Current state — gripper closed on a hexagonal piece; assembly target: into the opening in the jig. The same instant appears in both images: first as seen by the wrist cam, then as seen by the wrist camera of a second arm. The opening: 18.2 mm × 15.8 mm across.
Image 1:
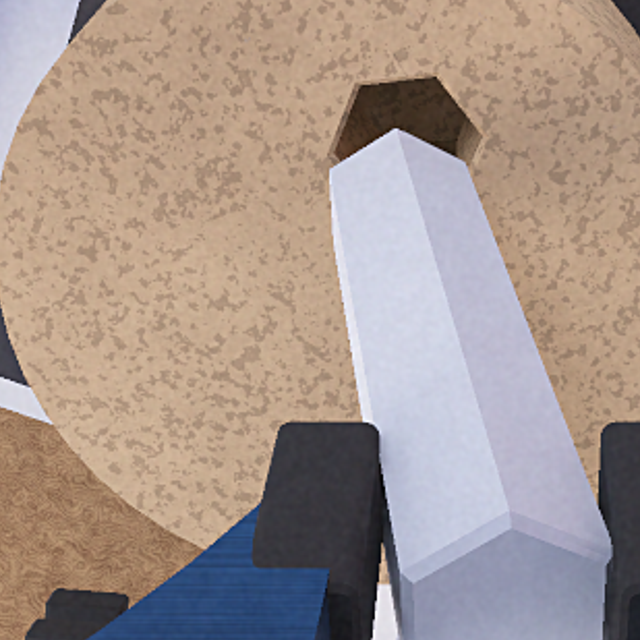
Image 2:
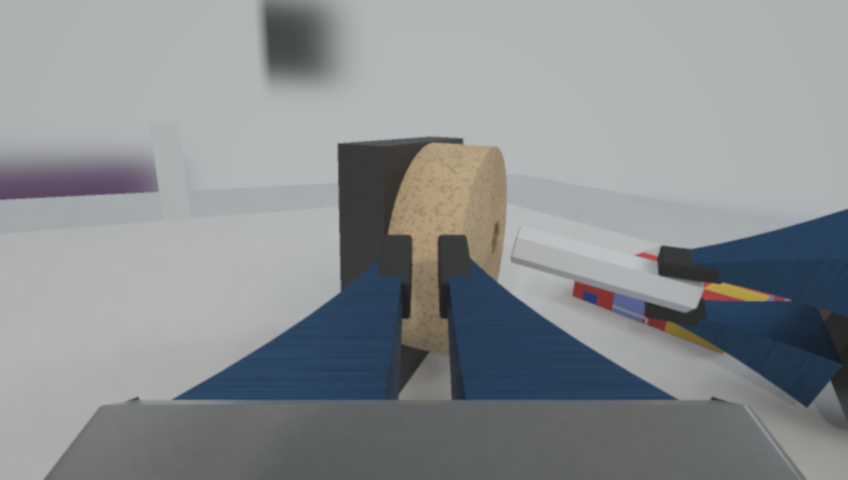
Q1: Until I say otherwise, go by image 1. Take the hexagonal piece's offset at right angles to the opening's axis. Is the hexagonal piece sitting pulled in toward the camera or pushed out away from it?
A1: Pushed out away from the camera, 3.0 mm.

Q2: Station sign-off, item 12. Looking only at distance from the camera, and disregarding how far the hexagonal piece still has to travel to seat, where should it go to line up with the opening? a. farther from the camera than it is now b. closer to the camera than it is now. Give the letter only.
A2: b

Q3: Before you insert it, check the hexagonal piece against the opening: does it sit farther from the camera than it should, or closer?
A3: Farther

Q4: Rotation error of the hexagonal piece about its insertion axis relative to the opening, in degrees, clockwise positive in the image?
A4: -23.2

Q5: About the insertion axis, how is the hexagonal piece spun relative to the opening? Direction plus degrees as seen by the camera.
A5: CCW 23.2°

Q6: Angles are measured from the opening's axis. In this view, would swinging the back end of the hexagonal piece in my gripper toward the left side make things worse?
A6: No
